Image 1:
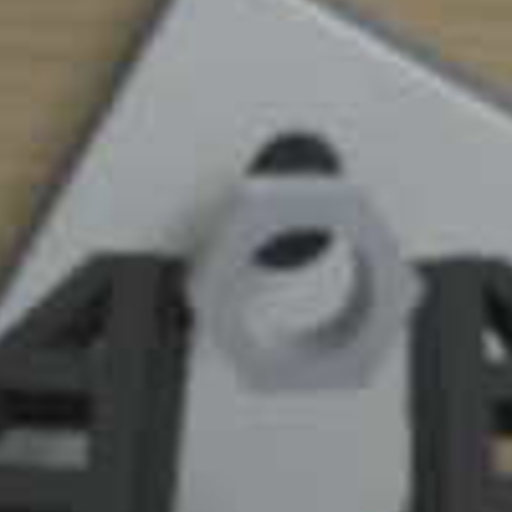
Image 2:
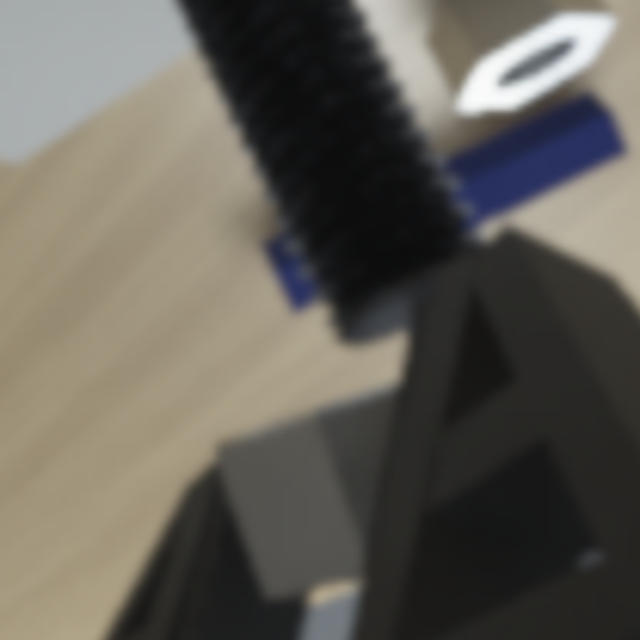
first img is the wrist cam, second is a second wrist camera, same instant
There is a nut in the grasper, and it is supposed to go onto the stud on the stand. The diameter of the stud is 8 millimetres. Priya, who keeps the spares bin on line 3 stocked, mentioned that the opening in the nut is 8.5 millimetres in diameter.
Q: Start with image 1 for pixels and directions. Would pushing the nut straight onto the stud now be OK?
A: No. Tilt the nut's rear end 11 degrees left, pivoting on its leading end. Shift the nut 0.1 cm left and 0.3 cm up in the image. Then push it straight on.
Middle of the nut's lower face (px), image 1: (291, 270)
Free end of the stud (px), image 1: (282, 217)
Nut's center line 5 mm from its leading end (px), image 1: (303, 287)
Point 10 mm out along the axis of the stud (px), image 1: (272, 245)
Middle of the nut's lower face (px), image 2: (383, 387)
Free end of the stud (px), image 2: (420, 307)
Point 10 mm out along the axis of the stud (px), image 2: (531, 514)
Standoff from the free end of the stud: 0.3 cm
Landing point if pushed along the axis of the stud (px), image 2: (354, 332)
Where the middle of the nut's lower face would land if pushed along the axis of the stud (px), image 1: (293, 263)
